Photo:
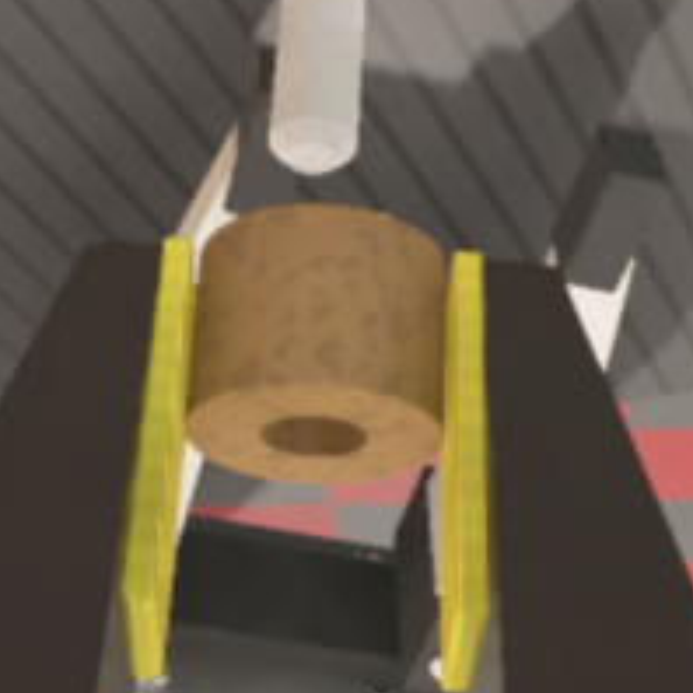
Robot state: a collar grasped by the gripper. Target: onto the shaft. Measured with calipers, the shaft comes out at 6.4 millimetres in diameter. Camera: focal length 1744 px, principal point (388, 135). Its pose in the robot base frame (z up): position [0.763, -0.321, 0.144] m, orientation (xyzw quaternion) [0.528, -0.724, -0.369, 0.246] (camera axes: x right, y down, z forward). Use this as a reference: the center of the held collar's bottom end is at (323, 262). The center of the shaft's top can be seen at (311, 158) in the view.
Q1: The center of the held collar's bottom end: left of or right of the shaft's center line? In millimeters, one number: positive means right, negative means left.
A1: 1
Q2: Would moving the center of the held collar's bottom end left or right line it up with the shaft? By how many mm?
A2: left, 1 mm
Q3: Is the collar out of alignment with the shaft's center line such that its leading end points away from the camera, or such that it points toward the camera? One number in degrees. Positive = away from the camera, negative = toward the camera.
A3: -5
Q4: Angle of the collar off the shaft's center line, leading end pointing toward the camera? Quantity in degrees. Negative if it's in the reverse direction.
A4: 5
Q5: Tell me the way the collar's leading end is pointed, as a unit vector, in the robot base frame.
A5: [0.09, -0.03, -1.00]
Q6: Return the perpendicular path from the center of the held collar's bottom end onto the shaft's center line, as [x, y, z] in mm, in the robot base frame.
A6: [-0.1, 1.5, 0.0]
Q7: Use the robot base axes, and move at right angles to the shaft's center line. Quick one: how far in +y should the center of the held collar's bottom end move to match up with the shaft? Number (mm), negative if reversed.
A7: 1
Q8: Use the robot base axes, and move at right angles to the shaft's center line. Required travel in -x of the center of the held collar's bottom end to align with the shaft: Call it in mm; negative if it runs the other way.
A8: 0
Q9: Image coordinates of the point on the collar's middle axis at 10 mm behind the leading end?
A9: (316, 395)
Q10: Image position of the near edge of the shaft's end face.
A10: (312, 143)
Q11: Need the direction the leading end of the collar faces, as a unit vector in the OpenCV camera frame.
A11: [0.03, -0.85, 0.53]
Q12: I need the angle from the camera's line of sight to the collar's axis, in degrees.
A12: 62 degrees
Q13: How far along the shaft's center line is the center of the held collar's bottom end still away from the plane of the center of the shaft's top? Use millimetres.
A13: 9 mm
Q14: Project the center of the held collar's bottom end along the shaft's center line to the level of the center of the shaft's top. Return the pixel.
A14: (330, 154)
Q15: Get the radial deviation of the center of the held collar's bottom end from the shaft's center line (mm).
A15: 1 mm
